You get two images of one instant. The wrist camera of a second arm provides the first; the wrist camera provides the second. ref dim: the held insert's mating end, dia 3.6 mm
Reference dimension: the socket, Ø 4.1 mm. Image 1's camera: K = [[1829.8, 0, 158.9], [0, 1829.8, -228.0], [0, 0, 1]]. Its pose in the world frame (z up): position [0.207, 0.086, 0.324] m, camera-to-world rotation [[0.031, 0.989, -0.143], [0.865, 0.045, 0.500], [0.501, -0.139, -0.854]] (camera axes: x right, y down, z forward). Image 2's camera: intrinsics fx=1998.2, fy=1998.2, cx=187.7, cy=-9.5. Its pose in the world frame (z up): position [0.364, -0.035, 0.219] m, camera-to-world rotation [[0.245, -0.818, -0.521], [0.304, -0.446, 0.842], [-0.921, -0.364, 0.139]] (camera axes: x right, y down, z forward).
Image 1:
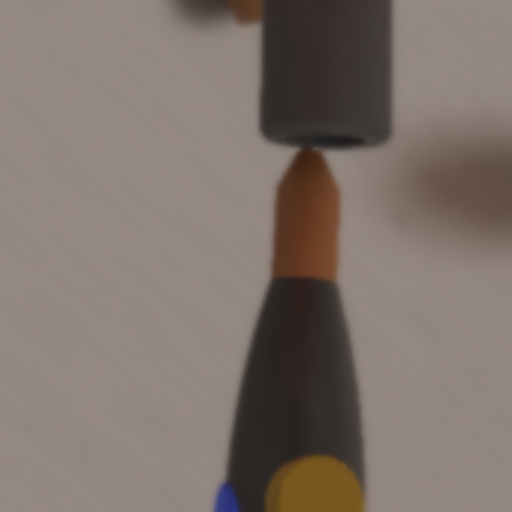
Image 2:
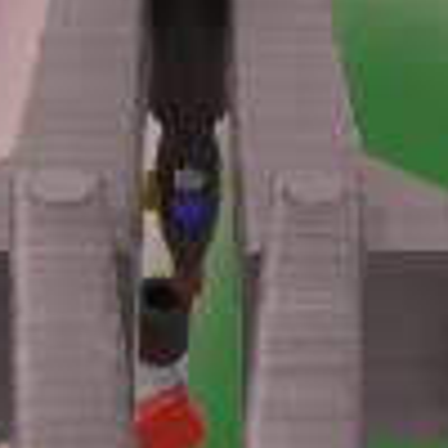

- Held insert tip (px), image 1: (309, 152)
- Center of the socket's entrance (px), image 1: (325, 141)
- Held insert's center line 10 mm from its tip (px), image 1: (301, 338)
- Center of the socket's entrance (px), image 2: (161, 296)
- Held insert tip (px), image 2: (188, 296)
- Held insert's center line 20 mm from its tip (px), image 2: (188, 179)
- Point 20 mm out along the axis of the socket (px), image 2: (171, 173)
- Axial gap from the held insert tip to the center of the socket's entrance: 0.2 mm
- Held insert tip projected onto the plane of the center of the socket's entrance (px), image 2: (188, 297)
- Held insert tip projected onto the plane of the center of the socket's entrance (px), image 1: (309, 148)
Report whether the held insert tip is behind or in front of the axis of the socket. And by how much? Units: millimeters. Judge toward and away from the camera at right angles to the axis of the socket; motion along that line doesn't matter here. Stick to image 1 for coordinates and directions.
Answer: 3.0 mm behind
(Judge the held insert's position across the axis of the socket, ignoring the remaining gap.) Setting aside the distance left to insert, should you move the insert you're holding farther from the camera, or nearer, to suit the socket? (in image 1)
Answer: Nearer
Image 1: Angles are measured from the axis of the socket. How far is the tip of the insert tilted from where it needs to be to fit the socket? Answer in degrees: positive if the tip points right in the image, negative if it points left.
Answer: +2°
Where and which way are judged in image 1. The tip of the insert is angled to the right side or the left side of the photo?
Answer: It is angled to the right side.
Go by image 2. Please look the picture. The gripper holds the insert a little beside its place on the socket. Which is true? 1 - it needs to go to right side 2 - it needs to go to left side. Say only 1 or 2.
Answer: 2
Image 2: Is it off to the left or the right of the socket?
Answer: right
